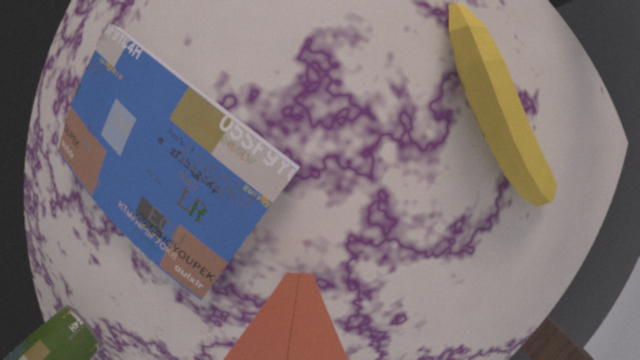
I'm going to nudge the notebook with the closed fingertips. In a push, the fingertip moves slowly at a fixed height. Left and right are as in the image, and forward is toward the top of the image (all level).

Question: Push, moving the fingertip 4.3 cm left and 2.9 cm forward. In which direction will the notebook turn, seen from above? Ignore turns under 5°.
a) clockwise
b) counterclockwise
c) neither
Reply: c

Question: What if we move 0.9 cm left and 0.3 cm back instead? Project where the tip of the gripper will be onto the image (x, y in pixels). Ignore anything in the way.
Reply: (283, 284)

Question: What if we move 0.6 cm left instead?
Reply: (288, 280)

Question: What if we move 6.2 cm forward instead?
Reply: (296, 164)
